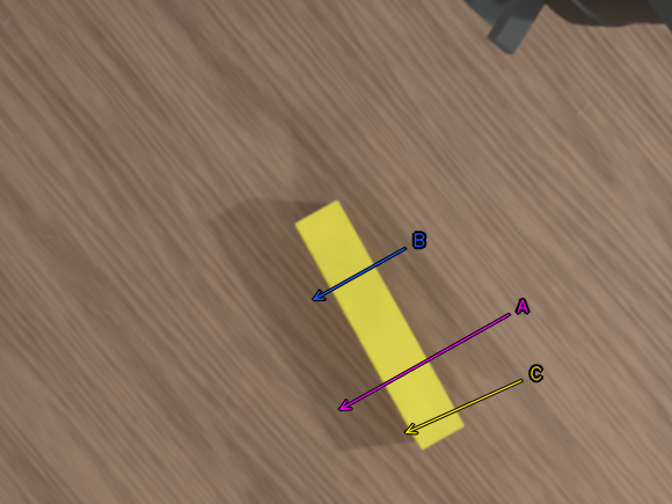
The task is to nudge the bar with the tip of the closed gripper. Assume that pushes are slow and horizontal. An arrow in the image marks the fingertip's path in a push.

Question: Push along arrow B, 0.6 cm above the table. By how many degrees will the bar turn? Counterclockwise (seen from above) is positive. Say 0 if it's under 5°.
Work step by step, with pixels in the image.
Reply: The push goes from [404, 248] to [314, 299].
In the image, it goes mostly left.
The center of mass is at [377, 323].
The push's line passes above the center of mass.
Pushing left, above the center of mass, turns it counterclockwise.
Answer: 34
